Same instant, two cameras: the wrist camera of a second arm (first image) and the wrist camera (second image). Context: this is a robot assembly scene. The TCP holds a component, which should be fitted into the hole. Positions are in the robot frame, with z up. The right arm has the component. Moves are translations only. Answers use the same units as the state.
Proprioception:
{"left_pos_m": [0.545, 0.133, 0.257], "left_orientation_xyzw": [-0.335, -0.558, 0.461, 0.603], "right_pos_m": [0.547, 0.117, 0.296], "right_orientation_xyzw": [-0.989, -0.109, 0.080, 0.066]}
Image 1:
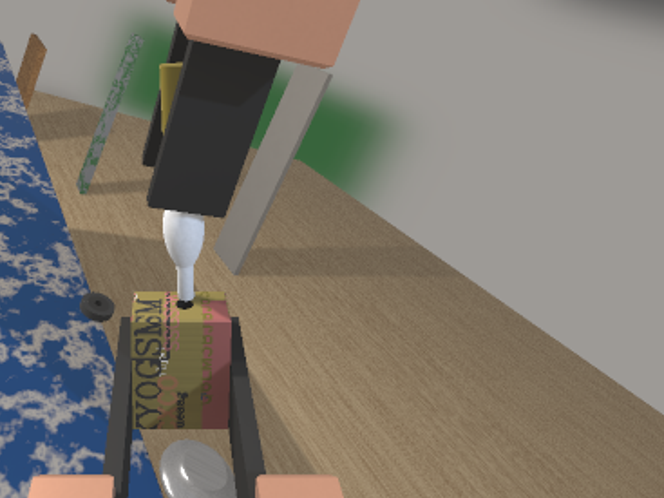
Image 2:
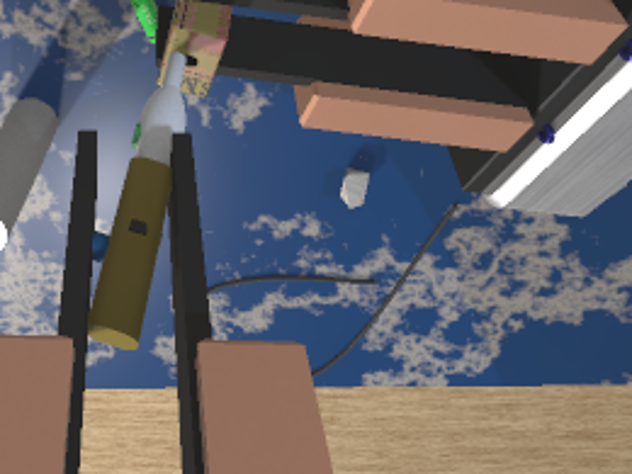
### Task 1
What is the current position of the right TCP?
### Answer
[0.547, 0.117, 0.296]
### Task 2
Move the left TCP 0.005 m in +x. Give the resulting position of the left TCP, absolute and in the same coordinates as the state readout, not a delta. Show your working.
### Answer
Now at [0.545, 0.133, 0.257]
Move by [0.005, 0.000, 0.000]
x: 0.545 + 0.005 = 0.550
y: 0.133 + 0.000 = 0.133
z: 0.257 + 0.000 = 0.257
So: [0.550, 0.133, 0.257]
